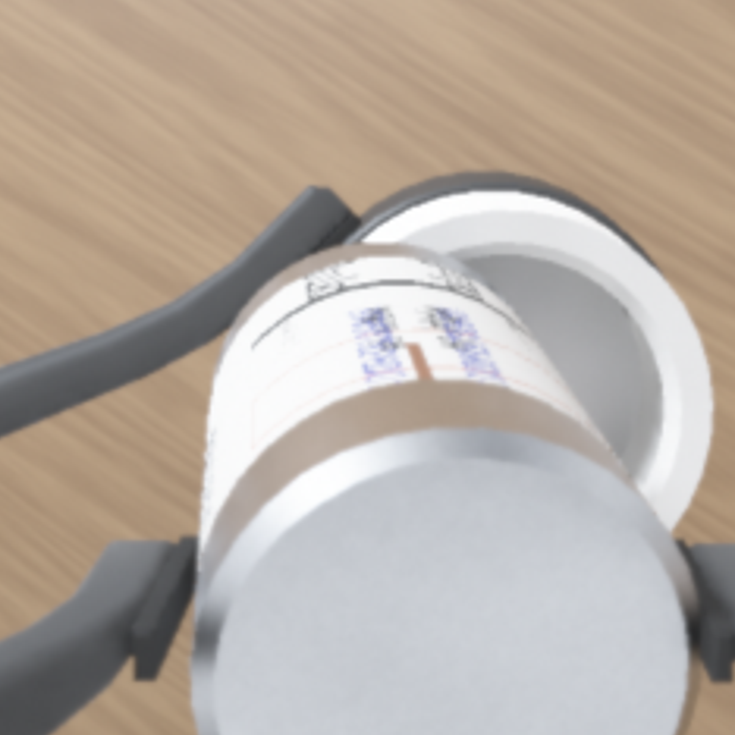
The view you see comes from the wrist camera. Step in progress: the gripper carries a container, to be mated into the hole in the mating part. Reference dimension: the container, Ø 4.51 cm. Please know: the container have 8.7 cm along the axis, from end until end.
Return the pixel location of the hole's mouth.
[504, 420]
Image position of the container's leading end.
[377, 400]
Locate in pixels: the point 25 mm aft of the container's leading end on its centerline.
[392, 457]
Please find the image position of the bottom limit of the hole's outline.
[503, 575]
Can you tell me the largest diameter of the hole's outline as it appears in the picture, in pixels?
329
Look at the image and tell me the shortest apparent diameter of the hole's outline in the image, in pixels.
315
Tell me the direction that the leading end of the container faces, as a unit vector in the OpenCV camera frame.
[-0.13, -0.30, 0.94]
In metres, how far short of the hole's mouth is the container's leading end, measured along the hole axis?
0.0017 m
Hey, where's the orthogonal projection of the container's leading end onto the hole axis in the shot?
[505, 423]
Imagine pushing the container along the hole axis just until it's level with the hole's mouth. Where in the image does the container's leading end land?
[376, 397]
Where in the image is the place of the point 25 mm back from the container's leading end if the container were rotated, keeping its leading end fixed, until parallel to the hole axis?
[380, 448]
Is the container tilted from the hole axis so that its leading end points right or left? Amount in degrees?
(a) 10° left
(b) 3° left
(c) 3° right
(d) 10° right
b
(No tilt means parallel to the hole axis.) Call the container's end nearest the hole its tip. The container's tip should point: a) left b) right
b
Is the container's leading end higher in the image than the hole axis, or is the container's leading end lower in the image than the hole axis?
Higher
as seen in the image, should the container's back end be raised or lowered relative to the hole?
it should be raised.
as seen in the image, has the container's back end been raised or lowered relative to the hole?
it's been lowered.
